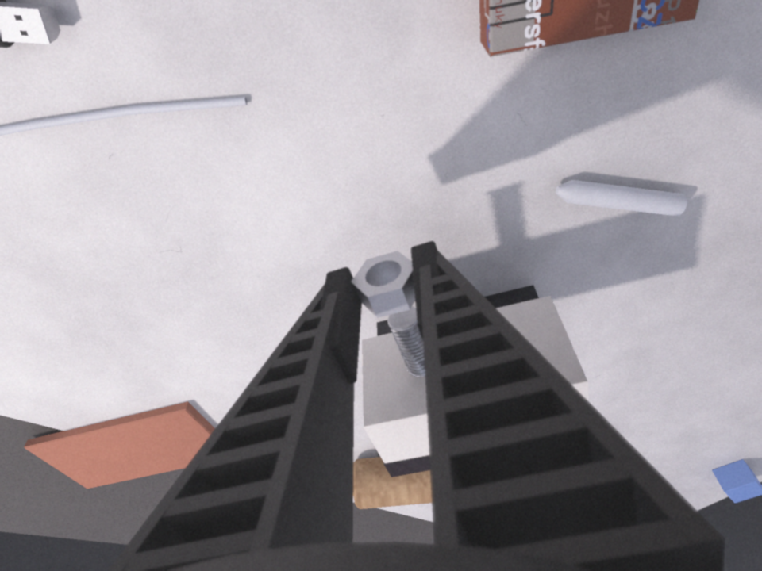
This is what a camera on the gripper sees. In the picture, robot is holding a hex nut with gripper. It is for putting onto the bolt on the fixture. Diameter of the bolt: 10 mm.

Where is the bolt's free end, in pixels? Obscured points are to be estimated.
(403, 316)
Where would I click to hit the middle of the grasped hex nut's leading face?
(392, 294)
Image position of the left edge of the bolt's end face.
(387, 322)
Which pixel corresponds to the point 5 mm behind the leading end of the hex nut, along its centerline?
(386, 282)
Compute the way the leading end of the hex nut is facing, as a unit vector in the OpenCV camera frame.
[0.31, 0.71, 0.64]
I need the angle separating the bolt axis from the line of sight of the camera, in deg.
46
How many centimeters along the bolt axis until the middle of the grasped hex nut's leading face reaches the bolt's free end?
0.83 cm
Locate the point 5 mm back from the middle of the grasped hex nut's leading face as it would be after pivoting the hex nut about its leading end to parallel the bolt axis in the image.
(387, 282)
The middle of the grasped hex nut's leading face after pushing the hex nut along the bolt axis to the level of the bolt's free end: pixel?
(399, 314)
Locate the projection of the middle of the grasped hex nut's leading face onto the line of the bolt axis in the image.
(395, 296)
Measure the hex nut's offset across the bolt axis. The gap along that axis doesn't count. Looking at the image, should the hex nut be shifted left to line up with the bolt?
No
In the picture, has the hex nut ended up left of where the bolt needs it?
Yes
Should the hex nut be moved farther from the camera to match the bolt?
No
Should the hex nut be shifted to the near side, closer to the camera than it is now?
Yes
